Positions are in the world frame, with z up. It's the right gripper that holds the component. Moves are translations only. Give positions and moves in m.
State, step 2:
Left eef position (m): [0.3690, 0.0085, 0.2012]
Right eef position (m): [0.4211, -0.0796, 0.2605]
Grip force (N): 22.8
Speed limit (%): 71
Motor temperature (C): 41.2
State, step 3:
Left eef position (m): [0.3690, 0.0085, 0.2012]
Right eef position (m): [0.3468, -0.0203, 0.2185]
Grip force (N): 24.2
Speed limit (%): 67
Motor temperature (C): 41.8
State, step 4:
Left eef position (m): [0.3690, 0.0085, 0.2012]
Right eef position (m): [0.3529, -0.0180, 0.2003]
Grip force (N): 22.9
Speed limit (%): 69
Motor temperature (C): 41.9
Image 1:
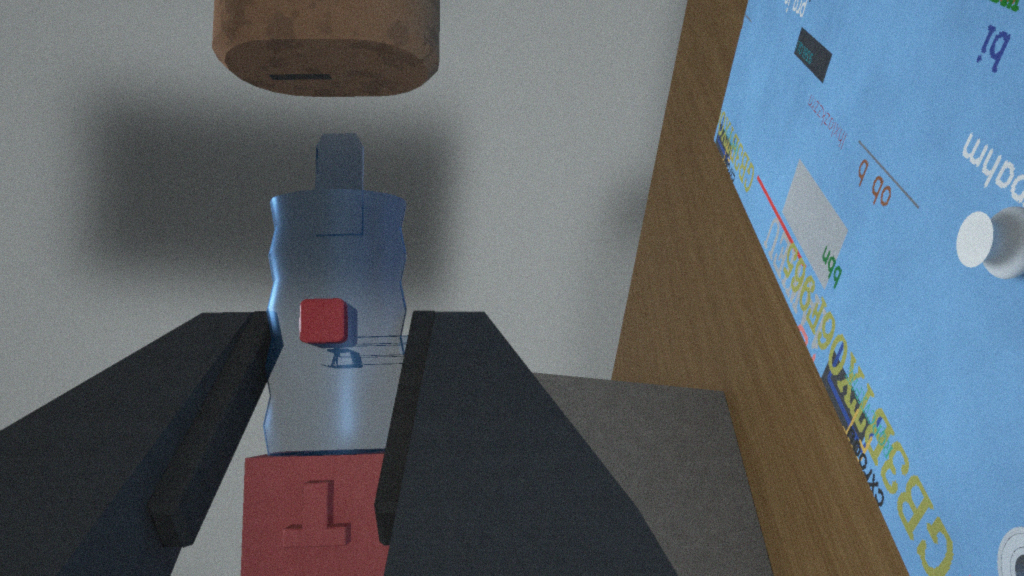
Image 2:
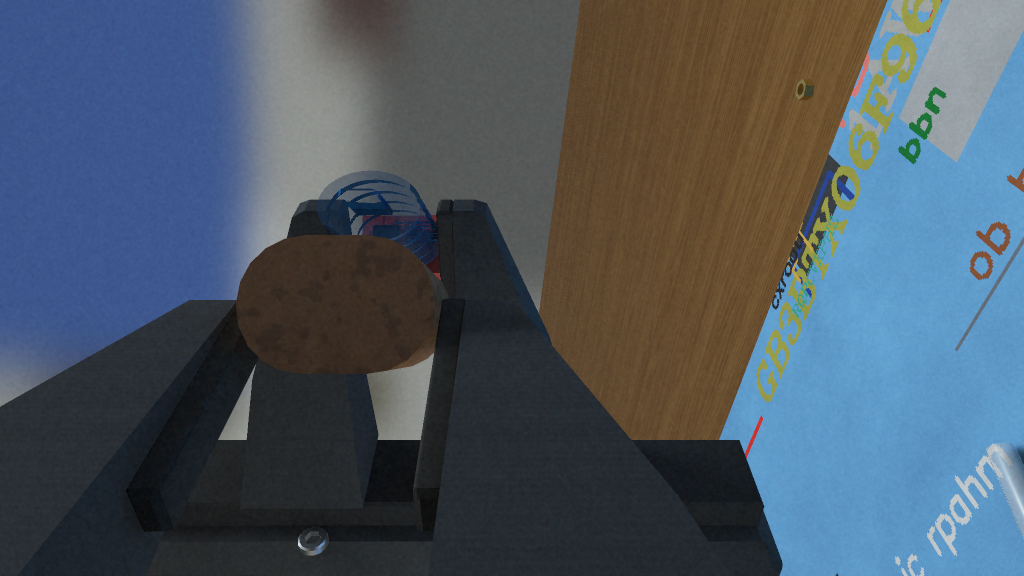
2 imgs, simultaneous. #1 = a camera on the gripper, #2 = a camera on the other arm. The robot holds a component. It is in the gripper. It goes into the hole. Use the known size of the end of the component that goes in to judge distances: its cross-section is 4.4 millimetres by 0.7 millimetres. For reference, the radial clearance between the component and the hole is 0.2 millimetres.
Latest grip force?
22.9 N
